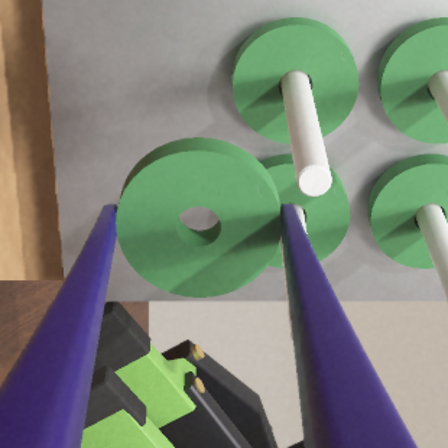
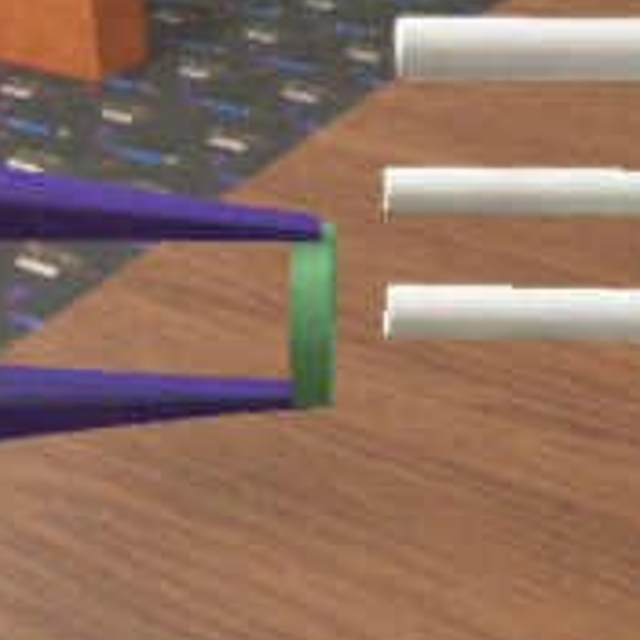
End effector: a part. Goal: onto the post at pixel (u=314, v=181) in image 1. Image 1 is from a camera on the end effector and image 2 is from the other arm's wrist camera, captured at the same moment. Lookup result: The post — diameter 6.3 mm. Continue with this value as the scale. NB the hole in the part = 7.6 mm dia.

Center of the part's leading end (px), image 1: [199, 211]
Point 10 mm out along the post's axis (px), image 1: [319, 207]
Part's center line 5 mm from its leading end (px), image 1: [198, 224]
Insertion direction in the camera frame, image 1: [0.00, -0.45, 0.89]
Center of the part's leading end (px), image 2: [334, 315]
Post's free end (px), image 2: [385, 189]
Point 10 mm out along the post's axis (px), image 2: [316, 188]
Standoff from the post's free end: 7.1 mm
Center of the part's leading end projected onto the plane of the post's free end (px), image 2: [381, 316]
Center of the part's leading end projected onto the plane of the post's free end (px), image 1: [200, 192]
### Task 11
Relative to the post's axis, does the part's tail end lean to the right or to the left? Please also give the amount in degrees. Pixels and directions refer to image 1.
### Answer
0.7 degrees left
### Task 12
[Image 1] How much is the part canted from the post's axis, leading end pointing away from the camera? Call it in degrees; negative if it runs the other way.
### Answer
+0.6
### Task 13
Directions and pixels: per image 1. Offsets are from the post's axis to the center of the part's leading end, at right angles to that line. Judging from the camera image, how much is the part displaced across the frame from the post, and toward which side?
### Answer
20.6 mm toward the left
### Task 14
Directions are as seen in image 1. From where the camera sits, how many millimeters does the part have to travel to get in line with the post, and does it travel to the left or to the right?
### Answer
20.6 mm, to the right
